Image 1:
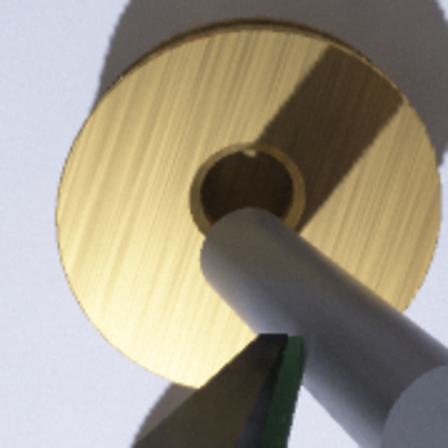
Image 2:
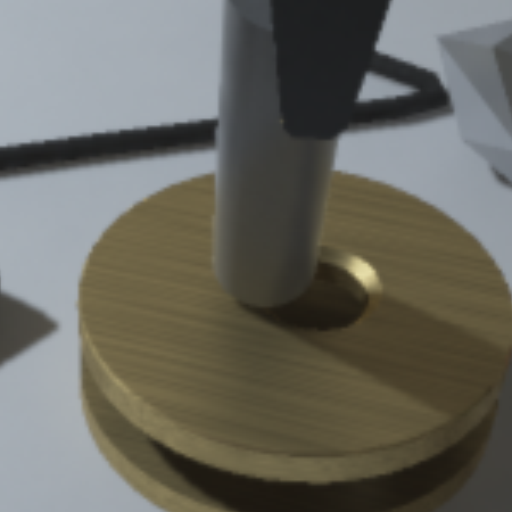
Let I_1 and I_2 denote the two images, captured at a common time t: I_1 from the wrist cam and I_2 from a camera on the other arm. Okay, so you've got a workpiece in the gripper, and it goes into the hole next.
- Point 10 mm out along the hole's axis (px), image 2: x=324, y=223
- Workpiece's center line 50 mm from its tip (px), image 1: x=431, y=420
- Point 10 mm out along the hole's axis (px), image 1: x=248, y=219
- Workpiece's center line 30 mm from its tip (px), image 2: x=279, y=118

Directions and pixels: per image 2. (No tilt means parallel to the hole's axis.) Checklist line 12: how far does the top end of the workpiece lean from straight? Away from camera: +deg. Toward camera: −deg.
-20.2°

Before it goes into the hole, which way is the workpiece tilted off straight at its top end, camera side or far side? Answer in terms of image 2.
Camera side
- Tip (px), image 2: x=264, y=261
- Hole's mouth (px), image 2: x=316, y=286
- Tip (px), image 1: x=244, y=252

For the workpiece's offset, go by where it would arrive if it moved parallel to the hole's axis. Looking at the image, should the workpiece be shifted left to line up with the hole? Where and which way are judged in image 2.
No

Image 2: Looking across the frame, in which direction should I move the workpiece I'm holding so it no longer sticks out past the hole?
To the right.
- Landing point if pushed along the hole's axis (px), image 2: x=262, y=282
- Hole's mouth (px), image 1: x=247, y=197
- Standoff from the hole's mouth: 0.004 m
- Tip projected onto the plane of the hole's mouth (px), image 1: x=244, y=243

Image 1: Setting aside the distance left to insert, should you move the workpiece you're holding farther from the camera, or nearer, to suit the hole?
Nearer

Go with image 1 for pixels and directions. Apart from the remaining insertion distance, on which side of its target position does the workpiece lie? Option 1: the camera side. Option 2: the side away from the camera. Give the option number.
2

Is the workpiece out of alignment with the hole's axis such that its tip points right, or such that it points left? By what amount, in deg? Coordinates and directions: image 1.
Left, 20.1°
